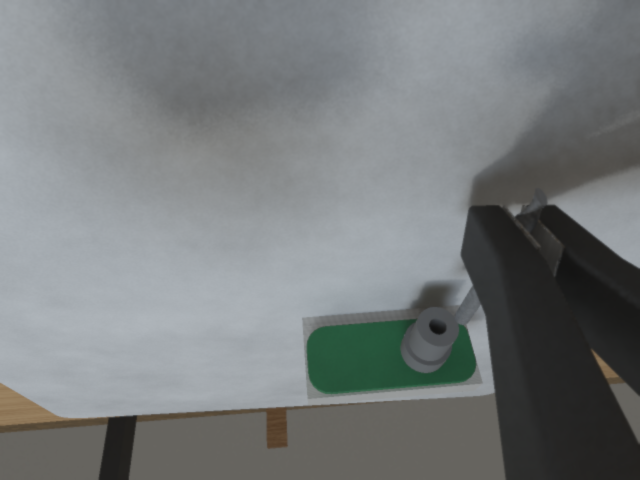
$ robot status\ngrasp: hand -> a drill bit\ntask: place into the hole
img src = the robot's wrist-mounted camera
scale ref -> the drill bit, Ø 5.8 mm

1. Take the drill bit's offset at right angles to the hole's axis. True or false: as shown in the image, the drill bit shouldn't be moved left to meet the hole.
False
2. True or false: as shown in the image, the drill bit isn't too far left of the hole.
True
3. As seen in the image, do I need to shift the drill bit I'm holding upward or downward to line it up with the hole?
upward
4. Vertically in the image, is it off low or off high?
Low
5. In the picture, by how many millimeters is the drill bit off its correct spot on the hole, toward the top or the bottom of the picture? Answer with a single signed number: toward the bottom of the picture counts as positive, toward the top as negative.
+0.7 mm
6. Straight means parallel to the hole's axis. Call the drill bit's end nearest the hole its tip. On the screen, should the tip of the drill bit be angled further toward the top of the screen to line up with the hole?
Yes
